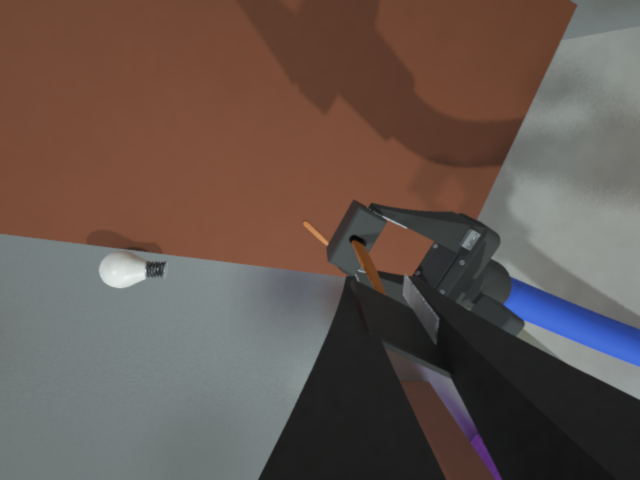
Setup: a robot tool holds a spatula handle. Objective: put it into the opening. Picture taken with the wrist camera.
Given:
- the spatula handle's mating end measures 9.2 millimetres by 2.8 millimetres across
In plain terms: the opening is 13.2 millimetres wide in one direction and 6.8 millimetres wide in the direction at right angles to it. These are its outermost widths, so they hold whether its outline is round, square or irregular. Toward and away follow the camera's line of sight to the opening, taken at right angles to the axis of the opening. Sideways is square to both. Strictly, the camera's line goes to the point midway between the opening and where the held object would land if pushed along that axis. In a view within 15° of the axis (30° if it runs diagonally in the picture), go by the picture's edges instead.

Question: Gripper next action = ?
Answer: It's lined up and straight, so slide it straight in.

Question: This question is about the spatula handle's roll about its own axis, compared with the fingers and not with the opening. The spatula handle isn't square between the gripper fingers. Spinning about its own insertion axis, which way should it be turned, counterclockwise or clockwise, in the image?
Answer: counterclockwise

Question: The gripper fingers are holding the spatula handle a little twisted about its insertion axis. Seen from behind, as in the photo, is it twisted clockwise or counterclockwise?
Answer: Clockwise
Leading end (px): (357, 243)
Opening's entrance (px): (357, 241)
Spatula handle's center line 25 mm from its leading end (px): (362, 254)
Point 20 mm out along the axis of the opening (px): (362, 250)
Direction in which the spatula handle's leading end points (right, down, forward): [-0.03, -0.25, 0.97]
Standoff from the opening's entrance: 6 mm
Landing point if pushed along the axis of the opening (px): (356, 240)
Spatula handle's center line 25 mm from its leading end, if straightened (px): (362, 254)
